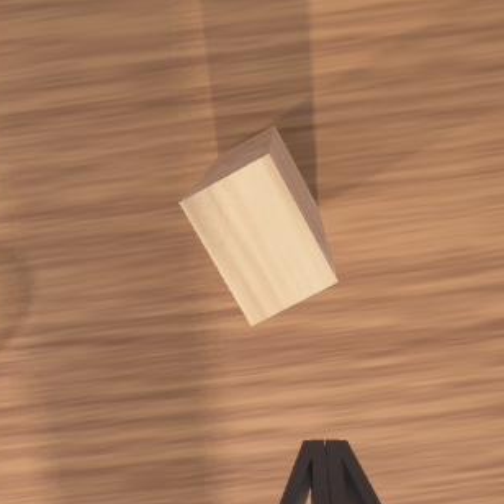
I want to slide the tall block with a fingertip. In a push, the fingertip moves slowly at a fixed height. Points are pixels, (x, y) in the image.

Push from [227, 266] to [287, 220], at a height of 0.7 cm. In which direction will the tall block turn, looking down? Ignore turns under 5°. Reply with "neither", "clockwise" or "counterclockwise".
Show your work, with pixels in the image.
In the image, it goes mostly right.
The center of mass is at [265, 205]. Projected to the push's height, it's at [268, 184].
The push's line passes below the center of mass.
Pushing right, below the center of mass, turns it counterclockwise.
Answer: counterclockwise
